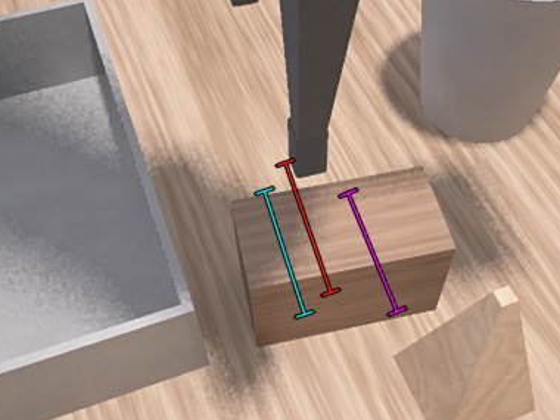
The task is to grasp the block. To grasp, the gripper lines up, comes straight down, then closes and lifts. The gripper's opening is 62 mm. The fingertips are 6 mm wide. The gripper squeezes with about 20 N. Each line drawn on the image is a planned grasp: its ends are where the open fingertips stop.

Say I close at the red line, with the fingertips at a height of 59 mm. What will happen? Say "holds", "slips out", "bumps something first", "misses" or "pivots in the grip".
misses
